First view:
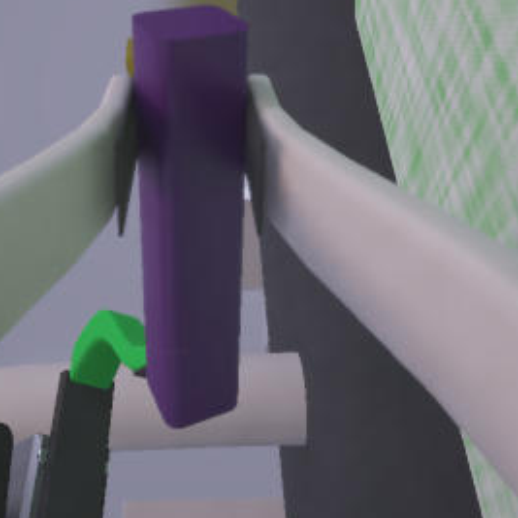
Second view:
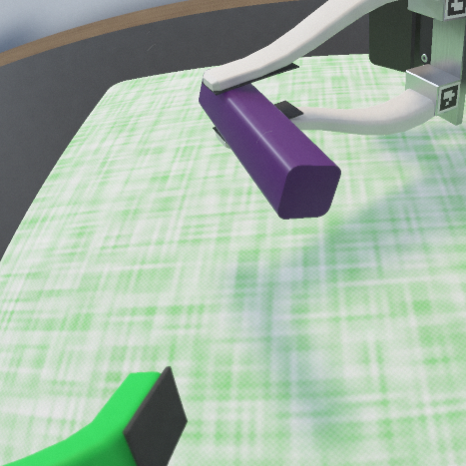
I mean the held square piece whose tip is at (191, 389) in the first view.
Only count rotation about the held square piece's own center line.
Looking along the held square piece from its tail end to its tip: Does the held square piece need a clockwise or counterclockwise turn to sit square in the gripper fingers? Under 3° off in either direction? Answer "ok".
Clockwise
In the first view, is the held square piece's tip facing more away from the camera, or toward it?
Away
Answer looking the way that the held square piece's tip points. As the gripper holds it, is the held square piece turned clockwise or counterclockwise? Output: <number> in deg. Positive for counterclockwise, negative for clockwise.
+22.3
